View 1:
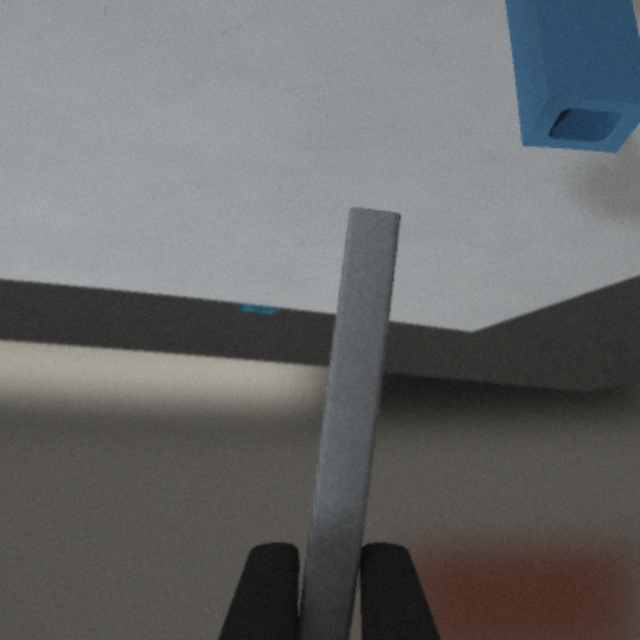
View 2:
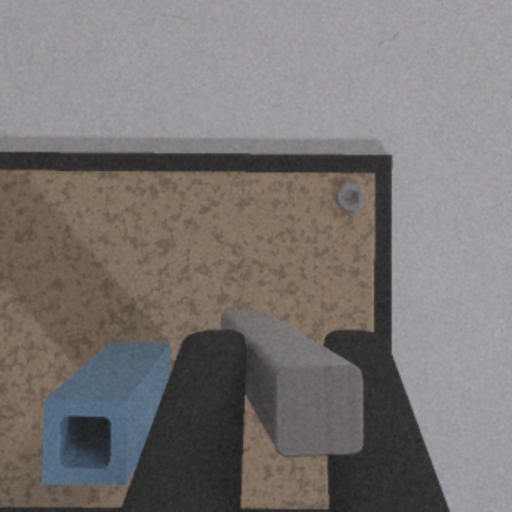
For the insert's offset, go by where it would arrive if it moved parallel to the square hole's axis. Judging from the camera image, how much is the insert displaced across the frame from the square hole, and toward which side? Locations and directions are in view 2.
26 mm toward the right
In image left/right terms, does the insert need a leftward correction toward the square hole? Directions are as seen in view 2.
Yes
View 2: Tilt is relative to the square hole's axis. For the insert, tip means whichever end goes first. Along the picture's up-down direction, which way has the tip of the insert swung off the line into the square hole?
Downward
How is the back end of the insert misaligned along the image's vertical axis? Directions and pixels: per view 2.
Tilted up
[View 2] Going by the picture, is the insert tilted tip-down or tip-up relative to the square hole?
tip-down
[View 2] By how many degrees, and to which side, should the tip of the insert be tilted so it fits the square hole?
7° to the right
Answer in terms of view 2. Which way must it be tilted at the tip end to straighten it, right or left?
right
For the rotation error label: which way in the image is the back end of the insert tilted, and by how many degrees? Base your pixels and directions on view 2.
Right, 7°
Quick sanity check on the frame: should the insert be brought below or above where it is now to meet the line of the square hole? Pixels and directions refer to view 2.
Below
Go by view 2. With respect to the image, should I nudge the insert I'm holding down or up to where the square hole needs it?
down
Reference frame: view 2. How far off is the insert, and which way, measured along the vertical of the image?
18 mm toward the top
